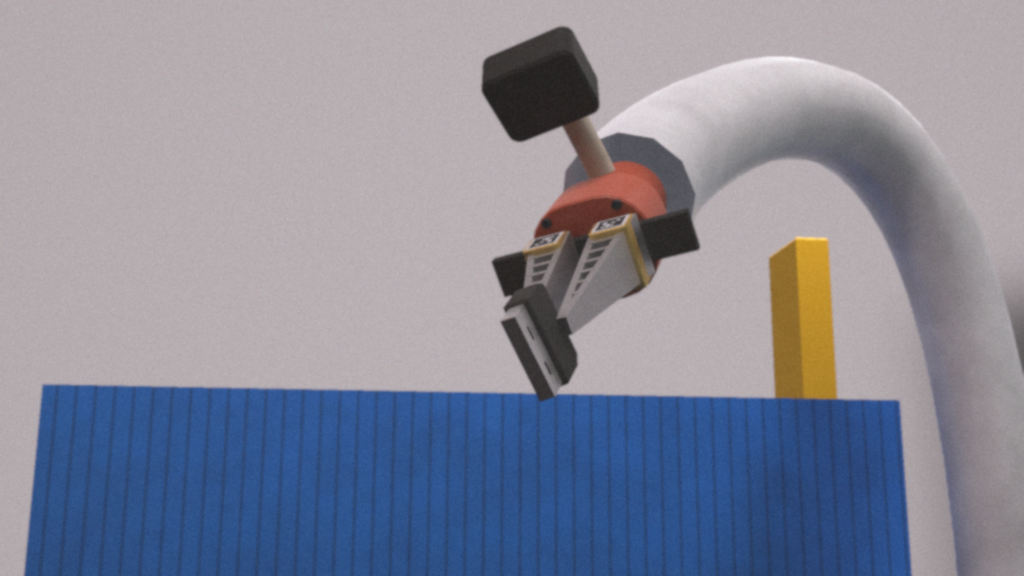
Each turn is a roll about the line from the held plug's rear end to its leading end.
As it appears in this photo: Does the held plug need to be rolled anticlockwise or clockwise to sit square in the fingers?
clockwise

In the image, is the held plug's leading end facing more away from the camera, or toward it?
toward

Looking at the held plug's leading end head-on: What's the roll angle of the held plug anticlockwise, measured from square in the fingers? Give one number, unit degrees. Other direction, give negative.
6
